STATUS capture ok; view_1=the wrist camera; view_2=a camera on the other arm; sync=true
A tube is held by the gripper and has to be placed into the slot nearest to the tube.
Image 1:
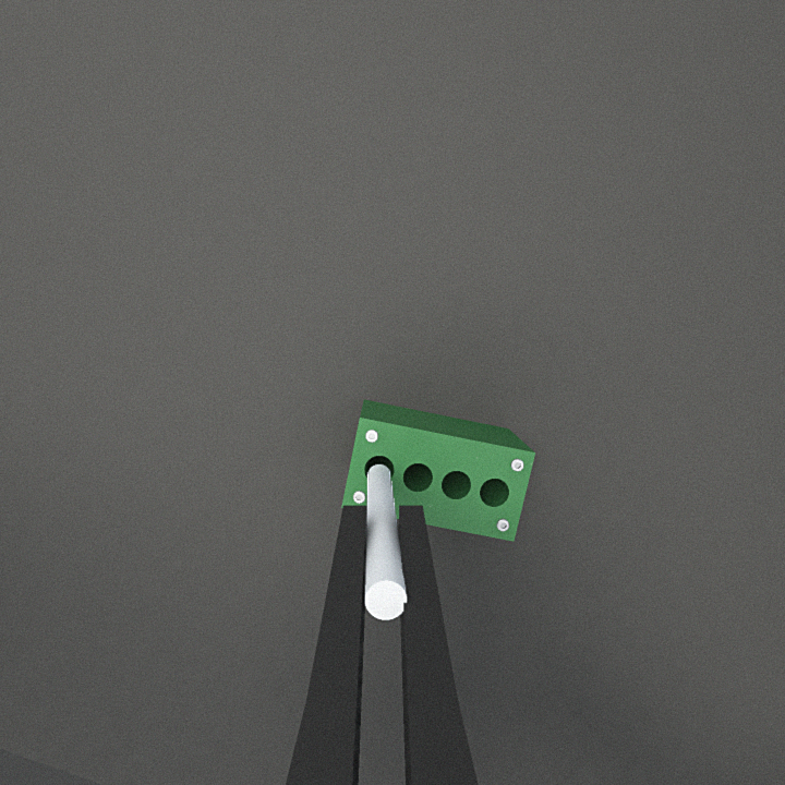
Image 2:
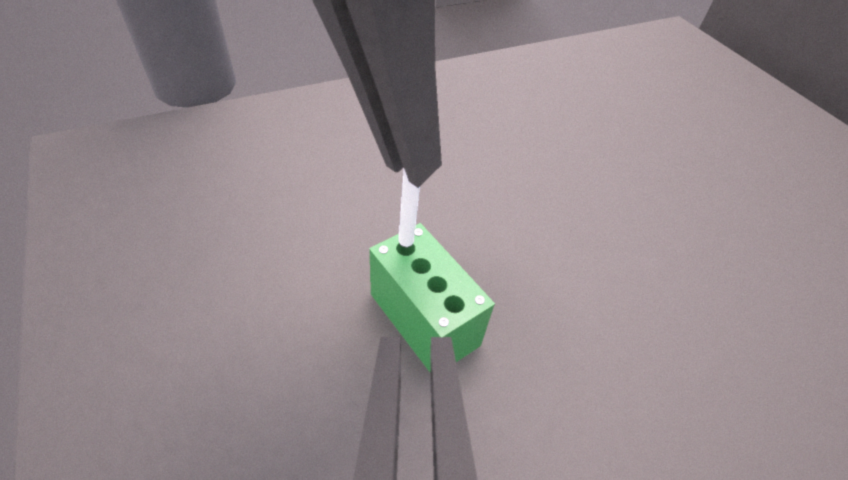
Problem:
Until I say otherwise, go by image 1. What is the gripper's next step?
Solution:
It's lined up and straight, so slide it straight in.
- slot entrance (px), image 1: (379, 470)
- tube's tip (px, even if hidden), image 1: (379, 474)
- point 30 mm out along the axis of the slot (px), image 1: (378, 496)
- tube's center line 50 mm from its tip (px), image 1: (382, 527)
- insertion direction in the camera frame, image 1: [-0.02, -0.13, 0.99]
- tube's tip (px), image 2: (406, 240)
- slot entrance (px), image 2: (405, 248)
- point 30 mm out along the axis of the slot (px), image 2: (408, 209)
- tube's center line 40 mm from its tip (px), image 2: (411, 187)
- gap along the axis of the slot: 6.2 mm
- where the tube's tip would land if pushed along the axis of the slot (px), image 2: (405, 248)
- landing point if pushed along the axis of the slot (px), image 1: (379, 470)
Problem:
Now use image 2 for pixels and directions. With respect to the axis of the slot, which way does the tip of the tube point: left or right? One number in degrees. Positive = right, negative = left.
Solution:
-1
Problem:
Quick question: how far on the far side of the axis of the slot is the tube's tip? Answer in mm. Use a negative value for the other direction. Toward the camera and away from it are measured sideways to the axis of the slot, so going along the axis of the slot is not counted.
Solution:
0.0
